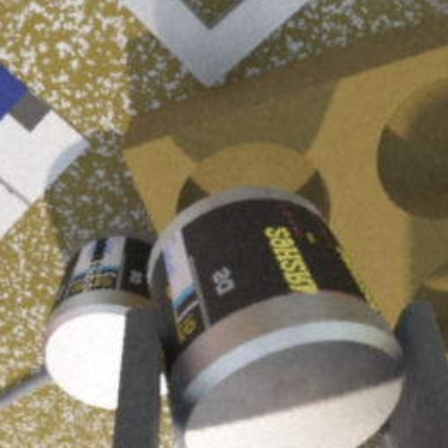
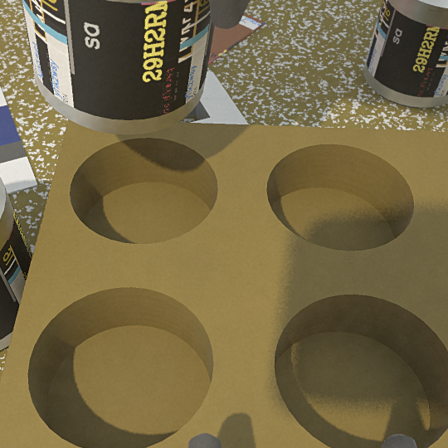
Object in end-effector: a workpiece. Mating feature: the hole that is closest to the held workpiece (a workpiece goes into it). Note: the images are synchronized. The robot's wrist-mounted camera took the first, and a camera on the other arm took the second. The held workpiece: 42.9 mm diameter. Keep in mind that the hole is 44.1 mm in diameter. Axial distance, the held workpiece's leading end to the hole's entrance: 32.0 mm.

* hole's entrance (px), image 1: (254, 215)
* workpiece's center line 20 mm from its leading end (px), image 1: (262, 321)
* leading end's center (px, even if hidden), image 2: (121, 76)
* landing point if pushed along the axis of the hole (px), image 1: (233, 197)
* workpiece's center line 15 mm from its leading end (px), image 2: (121, 25)
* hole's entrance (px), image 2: (144, 187)
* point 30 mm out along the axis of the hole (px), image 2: (134, 101)
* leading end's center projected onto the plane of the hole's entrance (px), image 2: (133, 169)
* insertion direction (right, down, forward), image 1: [0.00, -0.41, 0.91]
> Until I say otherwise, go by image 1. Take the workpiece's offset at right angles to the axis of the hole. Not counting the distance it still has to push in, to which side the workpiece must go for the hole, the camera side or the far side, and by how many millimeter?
To the far side, 6.4 mm.
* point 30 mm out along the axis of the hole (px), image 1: (264, 276)
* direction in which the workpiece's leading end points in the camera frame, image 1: [-0.16, -0.47, 0.87]
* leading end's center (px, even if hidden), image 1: (240, 262)
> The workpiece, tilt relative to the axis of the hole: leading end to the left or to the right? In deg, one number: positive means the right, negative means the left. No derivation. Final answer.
-8
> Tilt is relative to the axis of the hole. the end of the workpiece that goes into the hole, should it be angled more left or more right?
right
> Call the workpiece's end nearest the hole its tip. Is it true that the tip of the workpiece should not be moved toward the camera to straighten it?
Yes
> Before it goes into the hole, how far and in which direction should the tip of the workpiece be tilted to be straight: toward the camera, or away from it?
6° away from the camera
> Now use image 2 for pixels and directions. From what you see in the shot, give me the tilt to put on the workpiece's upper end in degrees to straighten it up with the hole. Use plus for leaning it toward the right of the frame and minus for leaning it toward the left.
-6°
